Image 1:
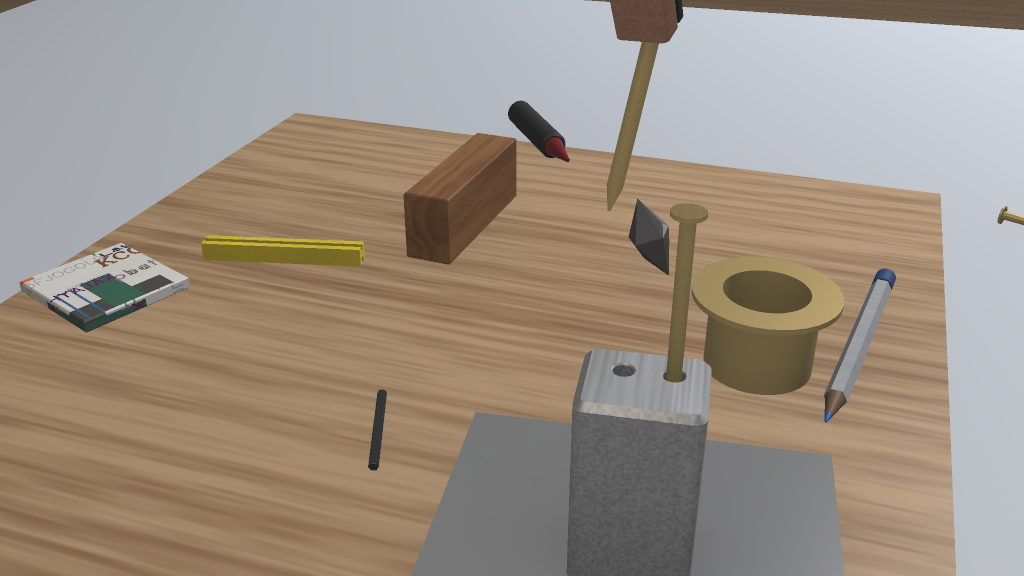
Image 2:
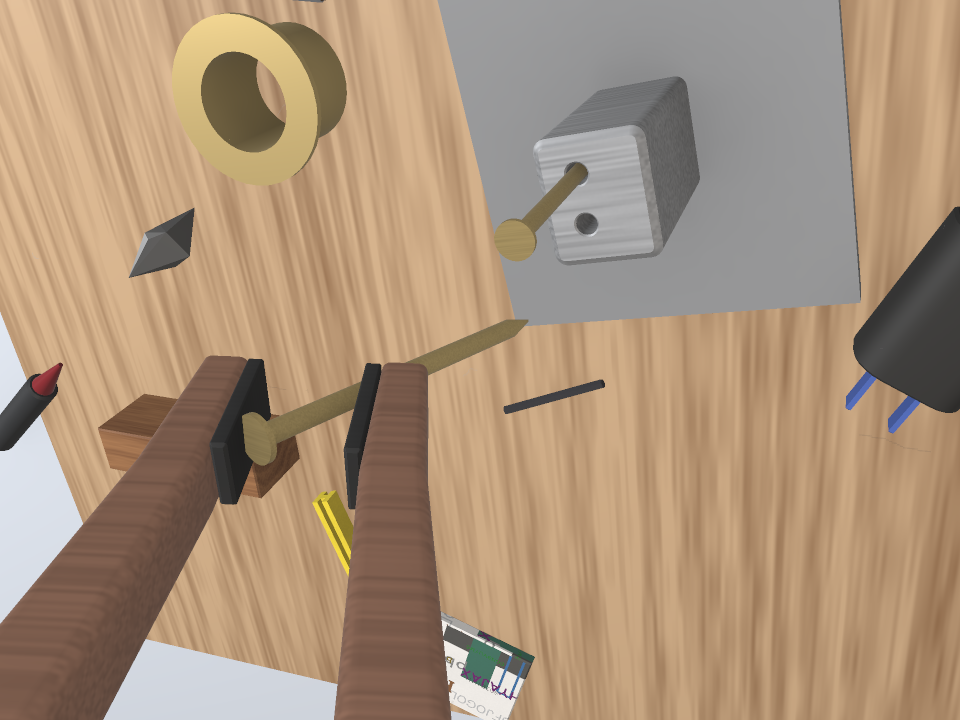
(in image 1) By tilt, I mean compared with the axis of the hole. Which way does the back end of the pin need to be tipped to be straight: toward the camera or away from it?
The back end needs to be tipped toward the camera.

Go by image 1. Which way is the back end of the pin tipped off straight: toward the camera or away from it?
The back end is tipped away from the camera.

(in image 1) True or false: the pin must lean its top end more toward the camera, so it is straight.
True

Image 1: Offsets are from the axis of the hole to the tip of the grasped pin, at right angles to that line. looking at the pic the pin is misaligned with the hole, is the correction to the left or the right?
to the right

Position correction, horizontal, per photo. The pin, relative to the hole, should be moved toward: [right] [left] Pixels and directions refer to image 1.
Right

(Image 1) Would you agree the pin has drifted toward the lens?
No

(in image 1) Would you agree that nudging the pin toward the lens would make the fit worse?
No

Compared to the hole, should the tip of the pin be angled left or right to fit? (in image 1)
Right.

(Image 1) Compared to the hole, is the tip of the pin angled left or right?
Left.

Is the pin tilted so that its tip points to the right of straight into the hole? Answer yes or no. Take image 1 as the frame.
no
